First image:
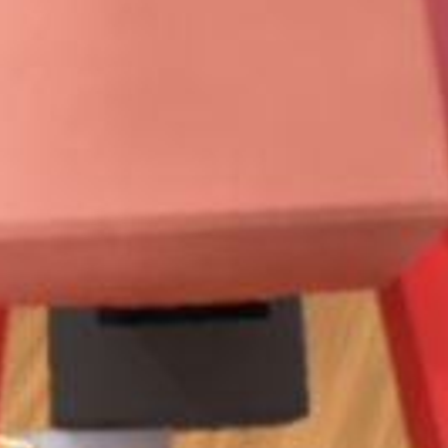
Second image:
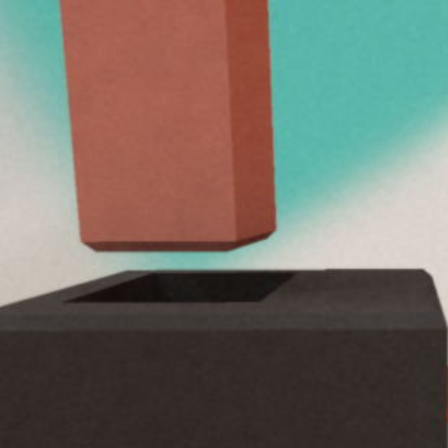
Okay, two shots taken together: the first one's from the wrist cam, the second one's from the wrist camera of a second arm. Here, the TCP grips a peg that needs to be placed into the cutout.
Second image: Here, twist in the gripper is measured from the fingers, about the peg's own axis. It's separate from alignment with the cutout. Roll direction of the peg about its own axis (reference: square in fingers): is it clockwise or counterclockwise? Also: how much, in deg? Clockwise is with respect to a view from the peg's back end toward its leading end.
0°
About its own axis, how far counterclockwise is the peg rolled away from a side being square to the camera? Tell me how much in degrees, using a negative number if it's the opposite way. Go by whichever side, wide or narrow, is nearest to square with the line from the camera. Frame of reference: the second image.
-14
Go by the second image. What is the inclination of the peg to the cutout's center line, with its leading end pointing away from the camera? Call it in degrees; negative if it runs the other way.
0
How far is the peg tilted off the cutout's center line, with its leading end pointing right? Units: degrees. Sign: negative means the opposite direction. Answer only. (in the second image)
0
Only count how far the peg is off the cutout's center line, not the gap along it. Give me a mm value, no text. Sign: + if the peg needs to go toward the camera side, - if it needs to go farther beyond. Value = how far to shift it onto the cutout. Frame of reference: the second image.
2.0
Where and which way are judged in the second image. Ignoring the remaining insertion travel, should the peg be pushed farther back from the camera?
No.
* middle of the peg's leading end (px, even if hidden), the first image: (190, 261)
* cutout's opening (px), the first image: (181, 271)
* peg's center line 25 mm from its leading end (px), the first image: (188, 226)
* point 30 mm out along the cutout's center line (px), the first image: (176, 231)
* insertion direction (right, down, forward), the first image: [0.02, 0.32, 0.95]
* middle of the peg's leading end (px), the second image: (192, 244)
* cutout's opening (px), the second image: (197, 285)
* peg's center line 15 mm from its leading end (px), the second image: (184, 116)
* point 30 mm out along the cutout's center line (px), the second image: (181, 20)
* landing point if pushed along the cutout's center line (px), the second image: (194, 283)
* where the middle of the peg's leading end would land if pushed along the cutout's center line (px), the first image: (190, 266)
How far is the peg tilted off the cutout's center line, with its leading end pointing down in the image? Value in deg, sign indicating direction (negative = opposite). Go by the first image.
0
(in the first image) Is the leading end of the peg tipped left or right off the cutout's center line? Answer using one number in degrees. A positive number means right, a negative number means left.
0
